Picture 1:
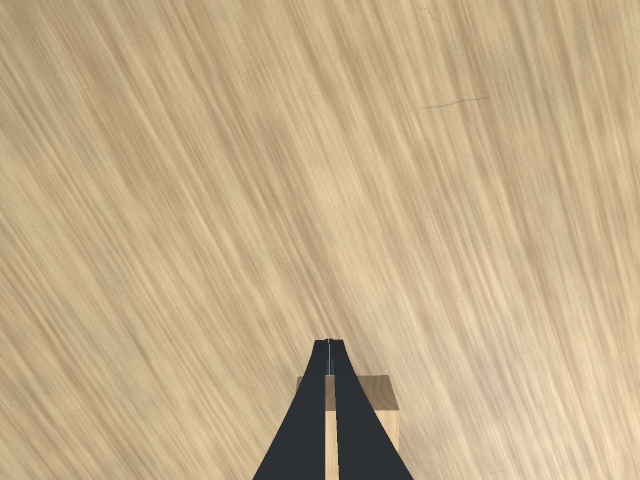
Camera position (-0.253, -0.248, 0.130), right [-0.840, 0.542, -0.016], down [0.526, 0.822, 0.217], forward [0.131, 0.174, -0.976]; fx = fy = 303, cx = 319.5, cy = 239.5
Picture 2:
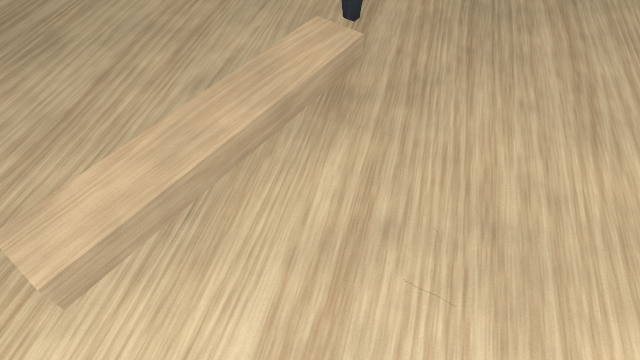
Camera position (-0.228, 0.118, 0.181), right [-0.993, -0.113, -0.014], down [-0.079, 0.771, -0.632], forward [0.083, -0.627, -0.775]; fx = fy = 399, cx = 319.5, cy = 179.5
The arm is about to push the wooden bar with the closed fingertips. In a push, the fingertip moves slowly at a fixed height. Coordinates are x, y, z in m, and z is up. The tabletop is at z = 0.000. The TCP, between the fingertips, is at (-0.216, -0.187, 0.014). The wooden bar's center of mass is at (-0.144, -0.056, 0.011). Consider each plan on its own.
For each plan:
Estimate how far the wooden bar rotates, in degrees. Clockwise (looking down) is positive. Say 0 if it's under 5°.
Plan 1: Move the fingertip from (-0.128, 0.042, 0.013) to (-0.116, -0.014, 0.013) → 13
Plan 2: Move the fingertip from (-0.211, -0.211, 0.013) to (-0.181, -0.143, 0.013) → 0
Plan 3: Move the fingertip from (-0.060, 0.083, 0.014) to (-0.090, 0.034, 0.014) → 0
